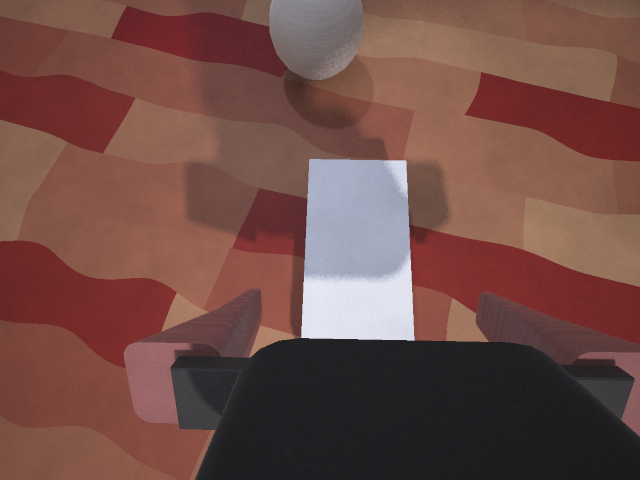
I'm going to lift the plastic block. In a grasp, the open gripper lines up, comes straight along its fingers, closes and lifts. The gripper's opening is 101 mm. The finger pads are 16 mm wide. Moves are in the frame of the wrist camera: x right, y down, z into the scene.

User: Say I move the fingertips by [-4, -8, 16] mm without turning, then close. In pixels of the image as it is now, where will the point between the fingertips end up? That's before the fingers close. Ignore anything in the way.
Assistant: [356, 283]

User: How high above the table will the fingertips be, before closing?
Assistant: 41 mm

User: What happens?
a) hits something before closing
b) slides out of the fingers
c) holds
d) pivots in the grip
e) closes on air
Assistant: e

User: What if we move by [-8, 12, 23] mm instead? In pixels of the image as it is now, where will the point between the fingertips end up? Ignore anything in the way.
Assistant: [346, 319]

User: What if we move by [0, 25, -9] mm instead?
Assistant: [370, 368]
